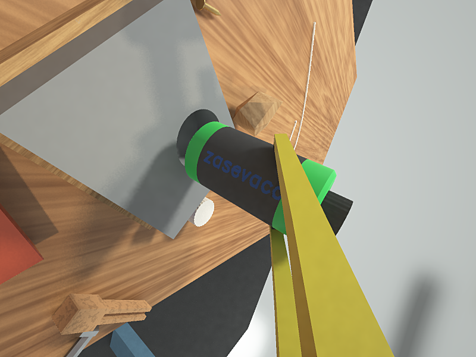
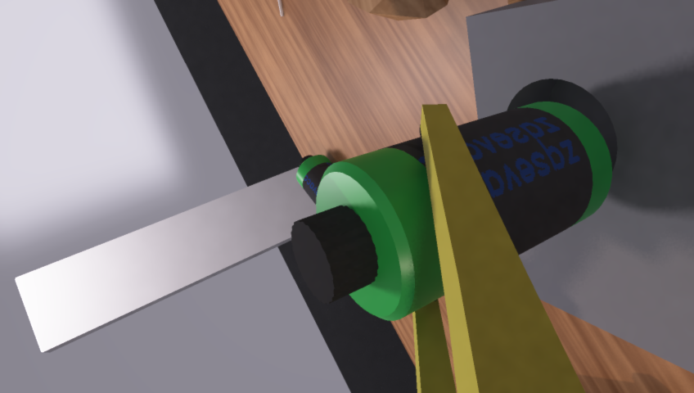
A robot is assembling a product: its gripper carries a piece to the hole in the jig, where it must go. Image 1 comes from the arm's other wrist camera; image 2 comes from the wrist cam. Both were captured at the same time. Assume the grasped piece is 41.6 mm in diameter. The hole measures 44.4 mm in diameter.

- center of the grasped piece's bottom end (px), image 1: [205, 151]
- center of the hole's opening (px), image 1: [201, 140]
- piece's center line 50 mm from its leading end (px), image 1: [270, 183]
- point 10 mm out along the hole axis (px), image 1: [211, 144]
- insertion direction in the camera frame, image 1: [-0.81, -0.35, 0.48]
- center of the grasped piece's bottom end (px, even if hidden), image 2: [550, 163]
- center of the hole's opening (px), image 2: [553, 140]
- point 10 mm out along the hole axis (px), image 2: [535, 150]
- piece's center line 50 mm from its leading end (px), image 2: [439, 209]
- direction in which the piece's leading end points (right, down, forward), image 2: [0.84, -0.29, 0.46]
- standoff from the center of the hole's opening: 13 mm
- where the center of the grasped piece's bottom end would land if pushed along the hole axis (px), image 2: [574, 150]
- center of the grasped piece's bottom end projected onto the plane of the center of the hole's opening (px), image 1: [192, 145]
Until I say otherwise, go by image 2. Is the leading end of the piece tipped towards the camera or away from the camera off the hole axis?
away
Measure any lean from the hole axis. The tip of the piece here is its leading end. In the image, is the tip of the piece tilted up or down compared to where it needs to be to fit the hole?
down
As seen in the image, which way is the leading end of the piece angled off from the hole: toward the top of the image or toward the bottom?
bottom
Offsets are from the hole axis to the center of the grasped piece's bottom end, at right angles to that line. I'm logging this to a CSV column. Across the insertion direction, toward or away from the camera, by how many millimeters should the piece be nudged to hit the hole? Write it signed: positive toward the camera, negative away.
-5
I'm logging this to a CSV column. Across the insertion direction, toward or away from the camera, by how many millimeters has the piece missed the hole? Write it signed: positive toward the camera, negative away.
5
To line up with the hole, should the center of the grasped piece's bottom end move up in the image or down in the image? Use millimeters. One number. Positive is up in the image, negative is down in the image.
6
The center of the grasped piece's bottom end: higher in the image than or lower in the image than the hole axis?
lower
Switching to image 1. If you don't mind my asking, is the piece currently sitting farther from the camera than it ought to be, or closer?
closer
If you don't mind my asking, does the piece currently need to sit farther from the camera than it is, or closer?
farther
